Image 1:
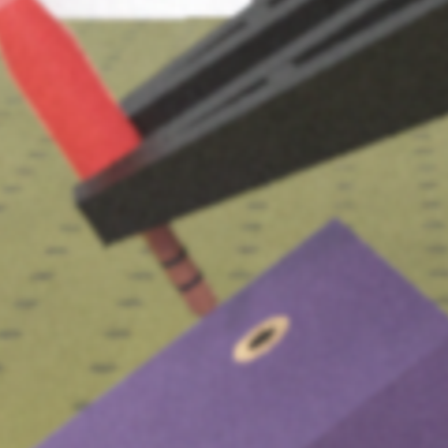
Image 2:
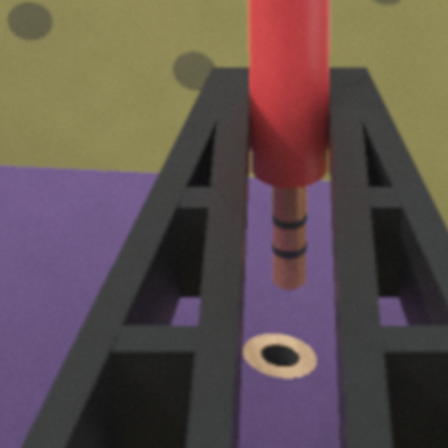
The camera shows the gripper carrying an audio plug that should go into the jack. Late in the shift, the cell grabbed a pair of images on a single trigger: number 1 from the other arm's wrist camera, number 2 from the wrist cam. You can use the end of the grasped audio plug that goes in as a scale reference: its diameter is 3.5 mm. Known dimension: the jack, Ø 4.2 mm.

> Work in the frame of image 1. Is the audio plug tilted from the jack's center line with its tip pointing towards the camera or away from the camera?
Away
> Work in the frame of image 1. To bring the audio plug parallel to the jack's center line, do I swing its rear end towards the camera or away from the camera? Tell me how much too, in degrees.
10 deg away
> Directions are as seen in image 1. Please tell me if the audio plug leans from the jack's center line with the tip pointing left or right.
Left
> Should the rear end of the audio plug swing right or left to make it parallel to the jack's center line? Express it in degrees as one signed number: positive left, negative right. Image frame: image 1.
4
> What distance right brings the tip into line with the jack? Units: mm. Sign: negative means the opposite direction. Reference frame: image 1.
2.9
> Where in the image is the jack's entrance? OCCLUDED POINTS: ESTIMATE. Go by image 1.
(261, 338)
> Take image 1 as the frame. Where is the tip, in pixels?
(207, 309)
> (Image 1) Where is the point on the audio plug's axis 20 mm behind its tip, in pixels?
(118, 172)
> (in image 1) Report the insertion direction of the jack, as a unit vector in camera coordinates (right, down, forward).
[0.56, 0.71, 0.44]
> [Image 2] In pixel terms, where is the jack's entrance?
(280, 355)
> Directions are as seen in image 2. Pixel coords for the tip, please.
(289, 283)
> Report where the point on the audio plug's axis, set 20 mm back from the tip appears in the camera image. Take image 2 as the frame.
(289, 114)
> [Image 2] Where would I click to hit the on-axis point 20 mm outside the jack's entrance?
(310, 180)
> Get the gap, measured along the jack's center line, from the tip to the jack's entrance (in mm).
6.7
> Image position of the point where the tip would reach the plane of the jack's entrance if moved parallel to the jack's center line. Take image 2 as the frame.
(279, 339)
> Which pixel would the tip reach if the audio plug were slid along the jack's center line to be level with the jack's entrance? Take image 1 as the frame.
(240, 352)
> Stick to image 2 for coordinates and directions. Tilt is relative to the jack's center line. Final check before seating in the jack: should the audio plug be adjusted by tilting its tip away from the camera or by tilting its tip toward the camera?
It should be adjusted by tilting its tip 7° toward the camera.
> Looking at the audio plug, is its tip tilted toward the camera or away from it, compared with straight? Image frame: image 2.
away
